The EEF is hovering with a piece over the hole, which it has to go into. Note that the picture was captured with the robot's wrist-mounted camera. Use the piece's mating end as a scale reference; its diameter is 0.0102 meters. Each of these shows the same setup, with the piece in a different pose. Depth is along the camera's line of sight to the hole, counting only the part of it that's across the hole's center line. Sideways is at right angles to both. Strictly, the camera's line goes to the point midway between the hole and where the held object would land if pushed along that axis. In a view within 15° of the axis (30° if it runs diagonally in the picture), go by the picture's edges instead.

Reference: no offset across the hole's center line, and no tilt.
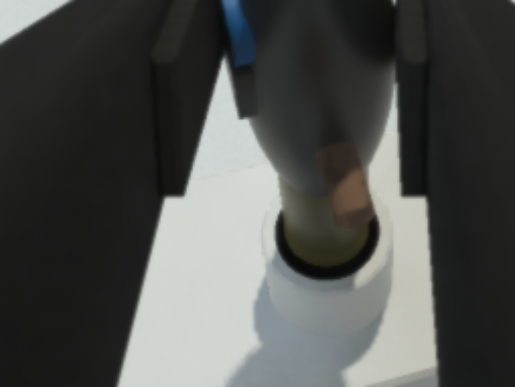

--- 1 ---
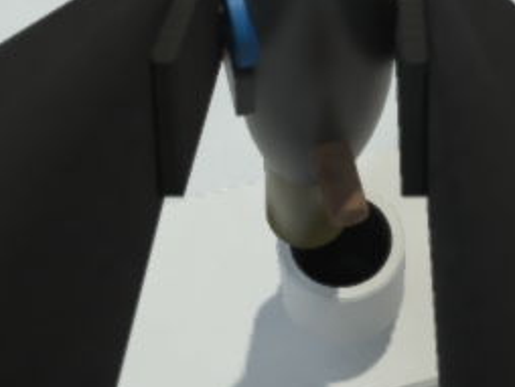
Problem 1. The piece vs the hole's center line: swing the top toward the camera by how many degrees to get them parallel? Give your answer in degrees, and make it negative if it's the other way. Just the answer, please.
-5.2
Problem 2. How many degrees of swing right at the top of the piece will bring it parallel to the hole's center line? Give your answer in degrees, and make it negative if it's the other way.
-3.1
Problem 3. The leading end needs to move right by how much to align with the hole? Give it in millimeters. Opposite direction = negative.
4.0
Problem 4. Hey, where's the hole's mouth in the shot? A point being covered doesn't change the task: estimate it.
[341, 239]

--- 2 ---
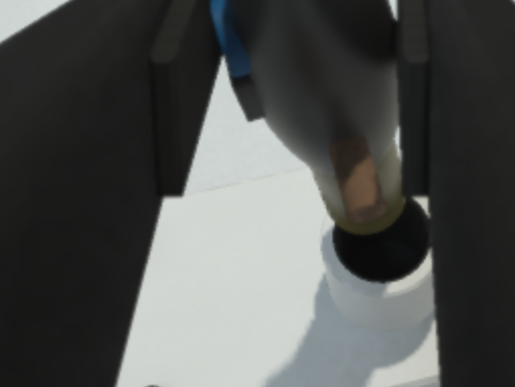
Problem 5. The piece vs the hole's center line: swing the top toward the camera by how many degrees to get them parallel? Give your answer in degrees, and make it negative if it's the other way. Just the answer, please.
-2.8
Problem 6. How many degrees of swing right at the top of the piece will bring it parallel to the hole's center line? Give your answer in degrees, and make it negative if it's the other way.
4.0
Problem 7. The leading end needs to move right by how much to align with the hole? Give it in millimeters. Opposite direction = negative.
1.5
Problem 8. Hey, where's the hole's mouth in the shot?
[382, 234]

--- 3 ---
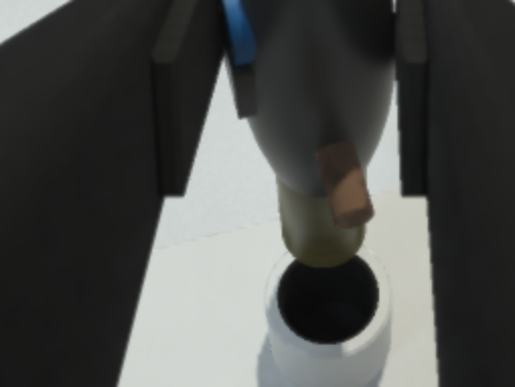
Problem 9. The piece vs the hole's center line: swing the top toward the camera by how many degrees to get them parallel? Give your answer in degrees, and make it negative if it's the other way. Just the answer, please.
0.2
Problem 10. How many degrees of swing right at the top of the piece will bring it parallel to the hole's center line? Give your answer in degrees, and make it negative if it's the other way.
-0.3
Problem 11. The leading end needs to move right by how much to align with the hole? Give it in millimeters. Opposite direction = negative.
0.0
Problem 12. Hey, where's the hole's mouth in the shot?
[328, 294]

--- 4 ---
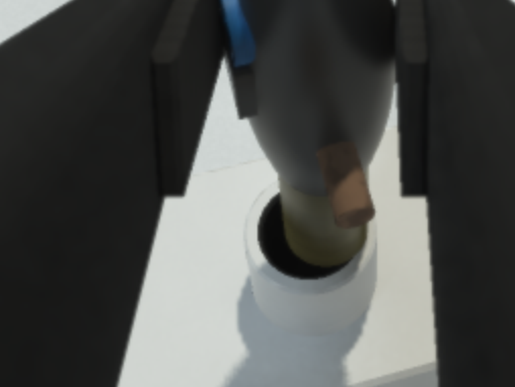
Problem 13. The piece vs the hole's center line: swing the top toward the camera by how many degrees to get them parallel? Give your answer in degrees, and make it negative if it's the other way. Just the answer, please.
0.0
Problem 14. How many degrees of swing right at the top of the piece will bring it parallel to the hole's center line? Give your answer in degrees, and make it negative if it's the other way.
0.0
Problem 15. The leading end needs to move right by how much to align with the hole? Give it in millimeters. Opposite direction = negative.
-2.0
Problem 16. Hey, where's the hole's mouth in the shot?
[310, 229]

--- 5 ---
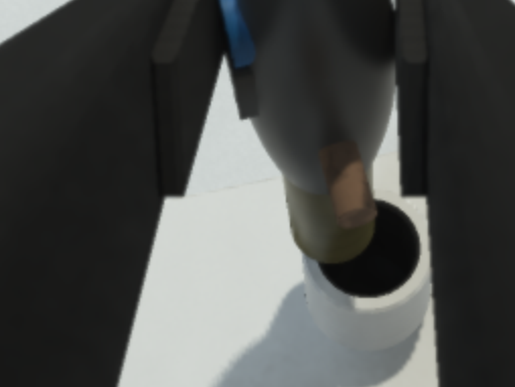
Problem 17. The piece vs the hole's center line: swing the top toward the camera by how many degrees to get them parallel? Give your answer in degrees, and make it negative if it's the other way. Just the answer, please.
1.0
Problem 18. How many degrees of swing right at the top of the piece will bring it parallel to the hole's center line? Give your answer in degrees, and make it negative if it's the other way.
1.1
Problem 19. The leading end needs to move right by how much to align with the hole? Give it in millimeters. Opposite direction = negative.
4.2
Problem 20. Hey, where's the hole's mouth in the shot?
[368, 247]

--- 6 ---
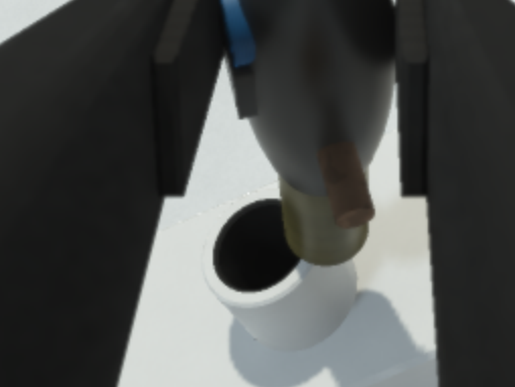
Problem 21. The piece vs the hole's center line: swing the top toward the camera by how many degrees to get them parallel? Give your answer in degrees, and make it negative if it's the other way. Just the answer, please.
-14.7
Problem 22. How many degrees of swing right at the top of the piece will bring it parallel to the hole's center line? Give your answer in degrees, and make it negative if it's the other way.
-13.1
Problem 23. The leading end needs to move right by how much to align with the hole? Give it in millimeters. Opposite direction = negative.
-7.6
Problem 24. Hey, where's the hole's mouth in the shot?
[259, 244]
